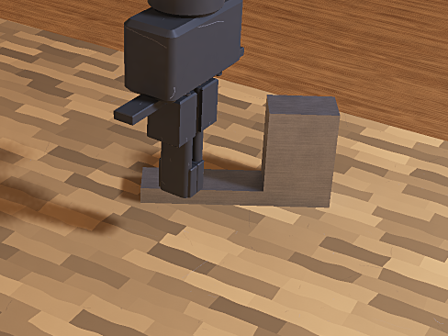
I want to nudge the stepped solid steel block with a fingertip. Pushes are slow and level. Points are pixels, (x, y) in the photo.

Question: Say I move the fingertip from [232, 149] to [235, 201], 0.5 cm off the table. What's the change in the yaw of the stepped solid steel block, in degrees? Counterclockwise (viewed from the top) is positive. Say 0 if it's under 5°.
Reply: 44

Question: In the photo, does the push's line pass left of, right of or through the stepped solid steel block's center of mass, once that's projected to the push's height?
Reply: Left of it

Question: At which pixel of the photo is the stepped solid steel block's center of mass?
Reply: [275, 159]
